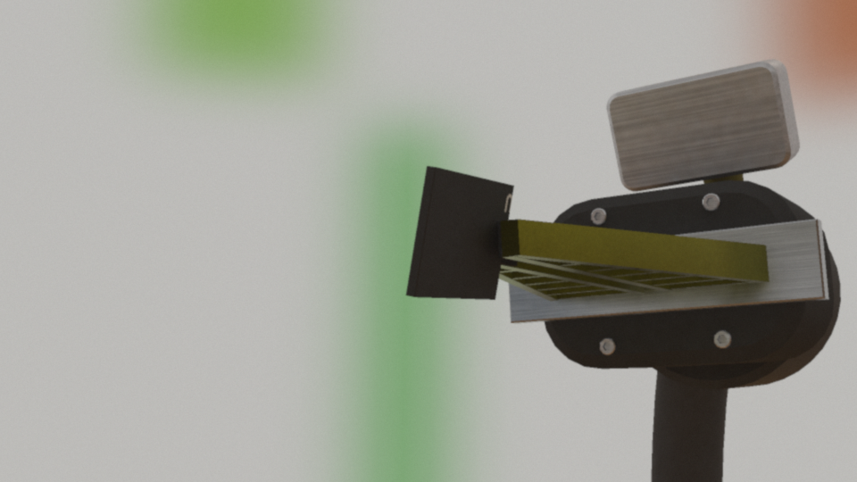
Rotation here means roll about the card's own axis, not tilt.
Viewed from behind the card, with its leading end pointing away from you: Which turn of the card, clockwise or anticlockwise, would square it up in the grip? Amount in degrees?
Clockwise, 15°
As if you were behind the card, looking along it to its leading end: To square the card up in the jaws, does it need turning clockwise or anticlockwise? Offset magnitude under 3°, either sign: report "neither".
Clockwise
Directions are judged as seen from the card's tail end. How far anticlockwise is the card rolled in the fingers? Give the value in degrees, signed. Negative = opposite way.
15
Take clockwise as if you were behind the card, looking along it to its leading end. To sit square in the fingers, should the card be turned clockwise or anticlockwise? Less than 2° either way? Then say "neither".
Clockwise
